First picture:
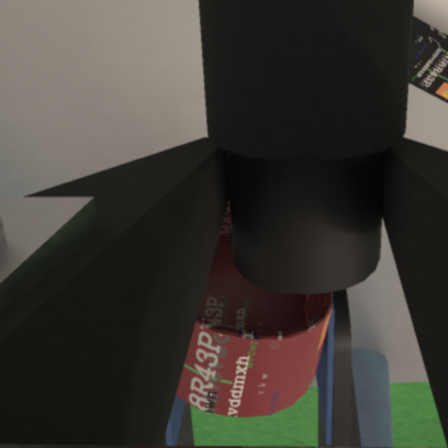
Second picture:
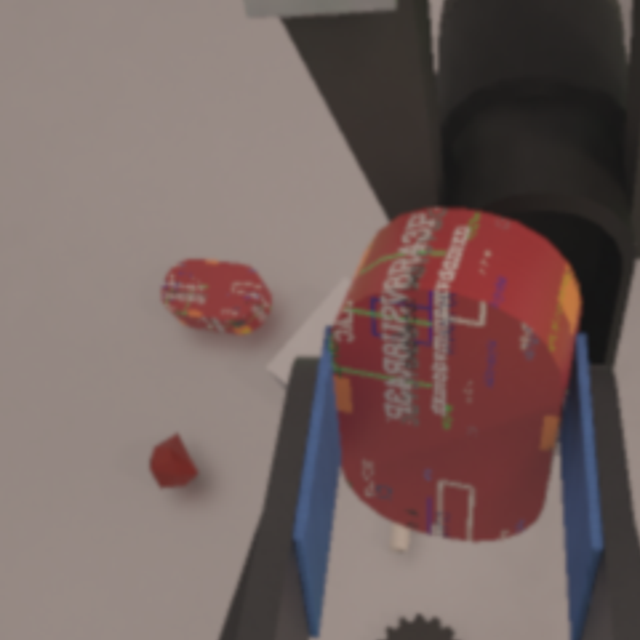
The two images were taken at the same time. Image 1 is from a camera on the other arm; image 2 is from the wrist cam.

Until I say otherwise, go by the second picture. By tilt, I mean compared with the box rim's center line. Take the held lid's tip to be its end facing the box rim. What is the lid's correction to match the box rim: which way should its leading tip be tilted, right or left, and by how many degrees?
Left, 11 degrees

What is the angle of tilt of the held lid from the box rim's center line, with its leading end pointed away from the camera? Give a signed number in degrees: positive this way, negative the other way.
0
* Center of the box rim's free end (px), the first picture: [300, 218]
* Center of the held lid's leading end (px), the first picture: [254, 243]
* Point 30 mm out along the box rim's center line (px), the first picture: [301, 336]
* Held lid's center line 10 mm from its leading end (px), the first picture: [246, 283]
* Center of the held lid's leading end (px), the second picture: [466, 351]
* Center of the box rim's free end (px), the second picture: [533, 323]
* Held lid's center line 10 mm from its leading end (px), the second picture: [451, 401]
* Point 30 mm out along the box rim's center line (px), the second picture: [539, 484]
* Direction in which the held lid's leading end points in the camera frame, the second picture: [0.22, -0.75, 0.63]
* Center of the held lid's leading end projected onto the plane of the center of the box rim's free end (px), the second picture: [467, 323]
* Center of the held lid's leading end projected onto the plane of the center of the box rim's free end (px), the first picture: [253, 219]
